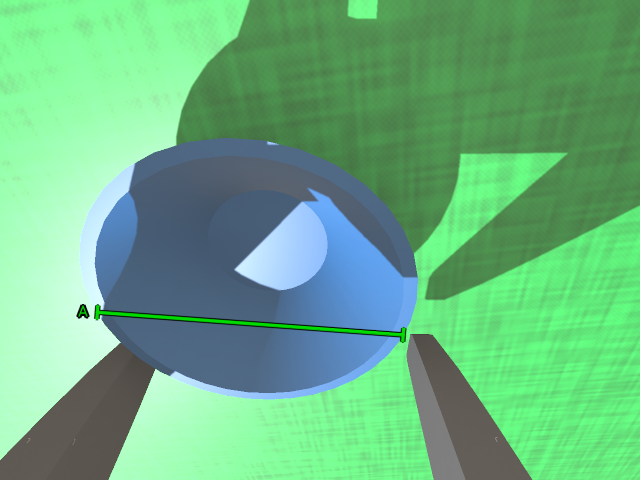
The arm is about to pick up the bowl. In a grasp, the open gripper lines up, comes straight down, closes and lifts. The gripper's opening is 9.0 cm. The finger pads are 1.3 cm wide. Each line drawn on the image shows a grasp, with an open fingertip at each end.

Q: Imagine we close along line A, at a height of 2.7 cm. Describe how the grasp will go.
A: It's held firmly, and lifts cleanly.

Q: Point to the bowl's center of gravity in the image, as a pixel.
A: (263, 263)
